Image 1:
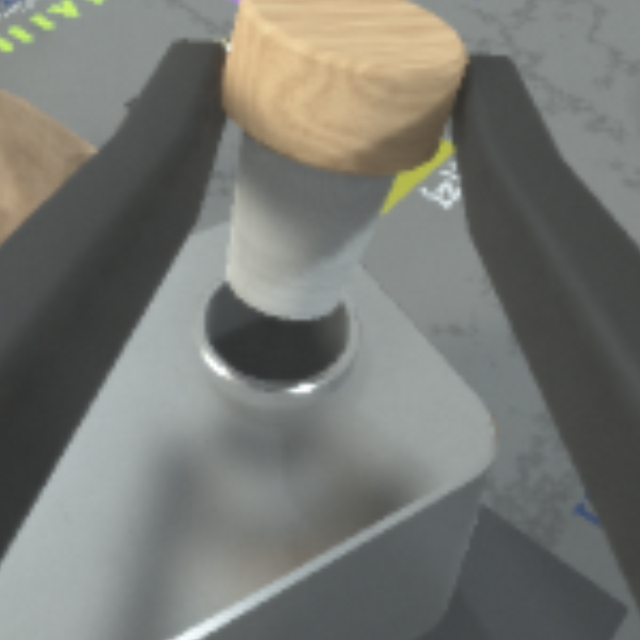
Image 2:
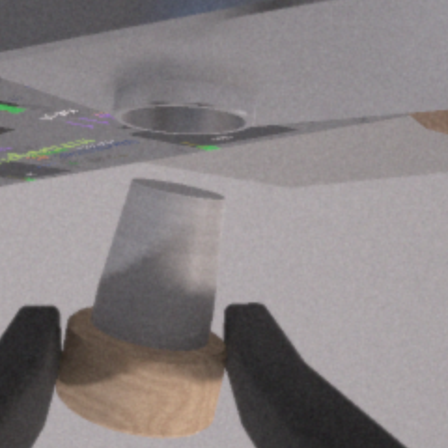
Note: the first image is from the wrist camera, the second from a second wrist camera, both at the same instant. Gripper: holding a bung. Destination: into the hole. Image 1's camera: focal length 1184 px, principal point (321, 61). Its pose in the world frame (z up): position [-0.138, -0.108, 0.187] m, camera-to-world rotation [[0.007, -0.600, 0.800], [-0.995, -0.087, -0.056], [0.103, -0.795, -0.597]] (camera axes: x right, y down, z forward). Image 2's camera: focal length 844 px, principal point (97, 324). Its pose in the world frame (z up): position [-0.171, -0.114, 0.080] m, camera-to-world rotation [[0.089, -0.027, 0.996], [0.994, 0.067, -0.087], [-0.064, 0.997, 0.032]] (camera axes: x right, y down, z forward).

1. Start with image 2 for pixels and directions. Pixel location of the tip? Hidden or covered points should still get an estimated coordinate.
(178, 188)
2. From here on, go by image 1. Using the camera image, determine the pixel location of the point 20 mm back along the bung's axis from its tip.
(317, 161)
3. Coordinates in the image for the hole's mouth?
(277, 322)
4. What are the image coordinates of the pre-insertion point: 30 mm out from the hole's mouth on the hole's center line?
(295, 175)
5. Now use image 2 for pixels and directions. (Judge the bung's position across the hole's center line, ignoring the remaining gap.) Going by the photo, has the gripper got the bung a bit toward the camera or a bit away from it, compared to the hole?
A bit toward the camera, 3.6 mm.
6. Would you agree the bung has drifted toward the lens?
Yes
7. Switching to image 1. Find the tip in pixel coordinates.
(283, 283)
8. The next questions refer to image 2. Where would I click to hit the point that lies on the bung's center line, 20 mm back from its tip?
(155, 297)
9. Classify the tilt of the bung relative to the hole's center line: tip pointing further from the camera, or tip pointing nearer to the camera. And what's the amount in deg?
14.0° nearer
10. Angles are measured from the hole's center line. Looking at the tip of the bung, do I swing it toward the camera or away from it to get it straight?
Away
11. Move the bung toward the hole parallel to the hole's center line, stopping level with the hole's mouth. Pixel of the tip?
(183, 116)
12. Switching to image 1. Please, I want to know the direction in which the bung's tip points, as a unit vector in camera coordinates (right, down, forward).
[-0.24, 0.90, 0.38]
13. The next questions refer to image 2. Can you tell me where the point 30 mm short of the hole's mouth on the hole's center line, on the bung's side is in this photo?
(171, 288)
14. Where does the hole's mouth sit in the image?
(183, 120)
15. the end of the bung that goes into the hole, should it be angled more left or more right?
left
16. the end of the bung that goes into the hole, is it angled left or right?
right
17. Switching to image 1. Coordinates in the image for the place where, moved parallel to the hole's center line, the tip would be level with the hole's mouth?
(276, 341)
